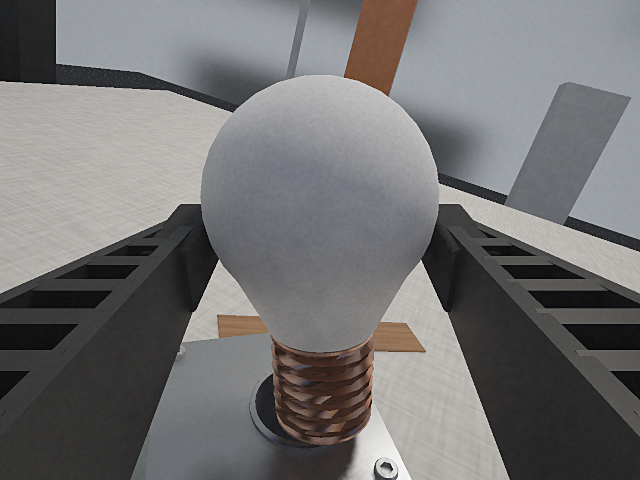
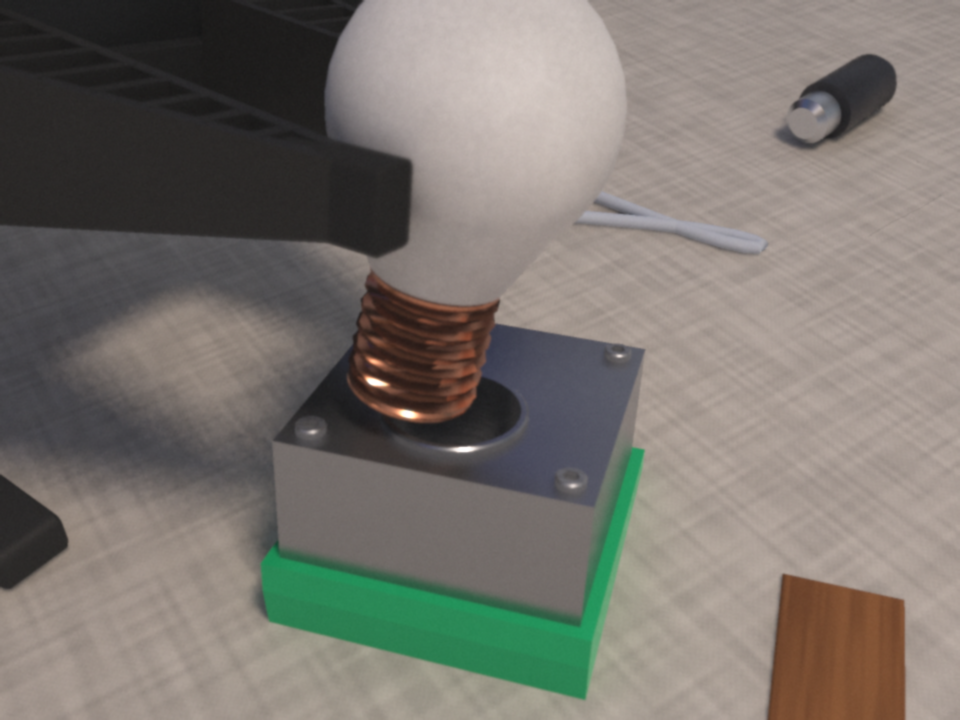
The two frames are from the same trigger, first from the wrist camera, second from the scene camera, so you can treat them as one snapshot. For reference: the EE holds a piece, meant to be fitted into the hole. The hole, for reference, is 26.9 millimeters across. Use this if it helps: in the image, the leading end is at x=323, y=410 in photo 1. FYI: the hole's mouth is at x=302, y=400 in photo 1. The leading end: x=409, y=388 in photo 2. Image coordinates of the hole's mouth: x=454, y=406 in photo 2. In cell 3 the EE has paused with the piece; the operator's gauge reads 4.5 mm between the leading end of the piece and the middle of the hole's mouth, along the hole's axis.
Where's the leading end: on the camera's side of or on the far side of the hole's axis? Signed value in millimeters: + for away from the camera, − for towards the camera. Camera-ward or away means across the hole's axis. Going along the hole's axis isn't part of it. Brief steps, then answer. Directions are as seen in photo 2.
Photo 2: leading end at x=409, y=388, hole at x=454, y=406
Photo 1: leading end at x=323, y=410, hole at x=302, y=400
Let g be the gap along the axis, d the offset away from photo 2's camera, and s the offset to the right in photo 2
s ≈ -8.8 mm
In photo 2 it looks 3.3 mm out along the axis: 0.85 g + 0.53 d + 0.01 s = 3.3
In photo 1 it looks -2.0 mm out along the axis: 0.67 g - 0.43 d + 0.61 s = -2.0
Solving: g = 4.5 mm, d = -0.8 mm
Final answer: -0.8
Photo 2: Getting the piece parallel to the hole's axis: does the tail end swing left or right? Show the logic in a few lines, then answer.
Leading end at x=409, y=388
50 mm back along its center line: x=466, y=148
If it were straight, that would be at x=412, y=141
The difference has a component of 54.2 px right
At about 5.78 px/mm, that's 54.2 / 5.78 = 9.4 mm
Its tail end leans asin(9.4 / 50) = 11° that way, so its leading end points left
Final answer: Left
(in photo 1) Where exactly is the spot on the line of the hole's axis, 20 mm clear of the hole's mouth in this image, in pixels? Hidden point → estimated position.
x=308, y=345
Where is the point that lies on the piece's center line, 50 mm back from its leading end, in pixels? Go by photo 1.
x=320, y=228
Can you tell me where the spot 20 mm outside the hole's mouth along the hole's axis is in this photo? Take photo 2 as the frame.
x=457, y=317
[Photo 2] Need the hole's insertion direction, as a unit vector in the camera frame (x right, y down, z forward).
[-0.04, 0.87, 0.50]
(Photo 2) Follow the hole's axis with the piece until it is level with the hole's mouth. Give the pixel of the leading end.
x=409, y=407
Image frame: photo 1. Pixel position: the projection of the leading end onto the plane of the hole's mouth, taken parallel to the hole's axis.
x=322, y=421
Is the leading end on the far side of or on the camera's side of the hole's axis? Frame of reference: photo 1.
Camera's side
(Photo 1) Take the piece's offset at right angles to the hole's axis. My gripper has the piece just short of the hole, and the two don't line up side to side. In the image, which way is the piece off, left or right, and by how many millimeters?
Right, 6.0 mm
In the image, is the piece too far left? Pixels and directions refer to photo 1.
No
